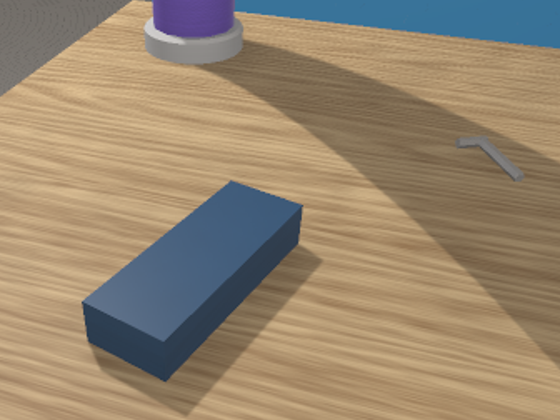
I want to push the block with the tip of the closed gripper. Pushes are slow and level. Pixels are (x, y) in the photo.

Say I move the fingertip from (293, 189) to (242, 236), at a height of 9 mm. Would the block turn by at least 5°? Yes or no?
No
